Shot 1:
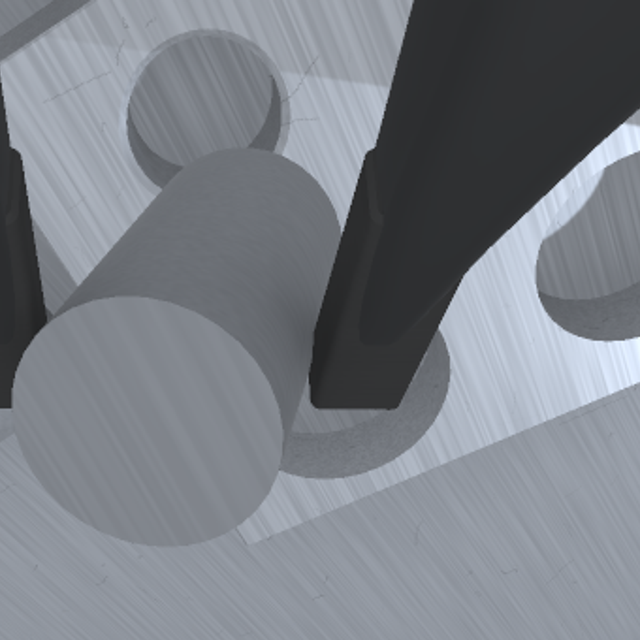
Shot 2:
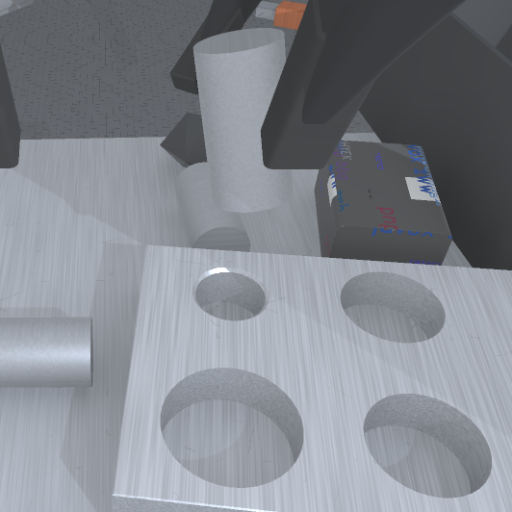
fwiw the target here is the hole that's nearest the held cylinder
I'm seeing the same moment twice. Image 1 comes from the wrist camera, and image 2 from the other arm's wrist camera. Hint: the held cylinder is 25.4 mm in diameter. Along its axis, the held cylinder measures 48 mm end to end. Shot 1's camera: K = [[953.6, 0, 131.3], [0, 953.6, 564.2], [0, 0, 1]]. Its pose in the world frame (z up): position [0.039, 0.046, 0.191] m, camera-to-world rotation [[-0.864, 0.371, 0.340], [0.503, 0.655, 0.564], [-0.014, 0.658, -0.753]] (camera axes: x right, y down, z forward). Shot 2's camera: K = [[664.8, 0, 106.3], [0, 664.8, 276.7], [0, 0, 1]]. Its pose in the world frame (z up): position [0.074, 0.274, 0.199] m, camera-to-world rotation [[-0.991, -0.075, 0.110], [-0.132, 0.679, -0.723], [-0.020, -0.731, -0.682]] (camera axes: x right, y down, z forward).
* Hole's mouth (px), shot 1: (204, 124)
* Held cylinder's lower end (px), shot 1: (242, 252)
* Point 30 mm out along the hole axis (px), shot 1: (213, 190)
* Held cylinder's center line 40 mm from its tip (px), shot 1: (165, 391)
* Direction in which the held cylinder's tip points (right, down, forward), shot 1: [0.28, -0.59, 0.76]
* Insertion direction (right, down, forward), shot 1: [0.01, -0.66, 0.75]
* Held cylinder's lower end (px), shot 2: (251, 194)
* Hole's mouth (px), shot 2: (230, 293)
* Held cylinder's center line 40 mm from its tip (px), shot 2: (240, 68)
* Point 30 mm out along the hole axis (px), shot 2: (240, 230)
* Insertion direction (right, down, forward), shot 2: [0.02, 0.73, 0.68]
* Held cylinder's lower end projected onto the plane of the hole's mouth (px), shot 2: (235, 298)
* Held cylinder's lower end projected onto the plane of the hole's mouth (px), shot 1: (221, 135)
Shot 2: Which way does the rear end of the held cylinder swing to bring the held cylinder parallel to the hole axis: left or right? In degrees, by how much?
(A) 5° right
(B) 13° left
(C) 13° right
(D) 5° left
C
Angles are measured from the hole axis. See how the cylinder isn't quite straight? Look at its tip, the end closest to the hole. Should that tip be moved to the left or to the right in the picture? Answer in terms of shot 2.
Left
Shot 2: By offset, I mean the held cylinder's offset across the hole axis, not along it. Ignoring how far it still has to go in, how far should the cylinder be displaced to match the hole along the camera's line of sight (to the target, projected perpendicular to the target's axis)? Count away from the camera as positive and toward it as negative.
+2.6 mm
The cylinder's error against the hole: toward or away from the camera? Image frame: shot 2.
Toward
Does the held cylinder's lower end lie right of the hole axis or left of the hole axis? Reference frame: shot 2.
Right
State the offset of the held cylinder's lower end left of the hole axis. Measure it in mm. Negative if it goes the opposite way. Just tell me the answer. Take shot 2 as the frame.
-2.0
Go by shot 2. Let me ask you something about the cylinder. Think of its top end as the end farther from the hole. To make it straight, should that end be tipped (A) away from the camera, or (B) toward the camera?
B
